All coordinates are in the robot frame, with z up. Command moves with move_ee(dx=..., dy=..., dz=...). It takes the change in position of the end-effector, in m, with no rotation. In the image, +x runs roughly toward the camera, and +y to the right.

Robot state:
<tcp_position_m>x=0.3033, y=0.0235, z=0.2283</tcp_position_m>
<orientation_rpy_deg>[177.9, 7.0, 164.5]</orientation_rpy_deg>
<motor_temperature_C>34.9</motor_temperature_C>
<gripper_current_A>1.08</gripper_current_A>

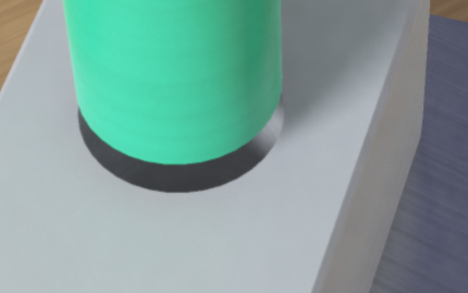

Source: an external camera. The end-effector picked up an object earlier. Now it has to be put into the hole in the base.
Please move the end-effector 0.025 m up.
move_ee(dx=0.0000, dy=0.0000, dz=0.0250)
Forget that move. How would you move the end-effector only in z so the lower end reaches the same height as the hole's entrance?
move_ee(dx=0.0000, dy=0.0000, dz=-0.0065)
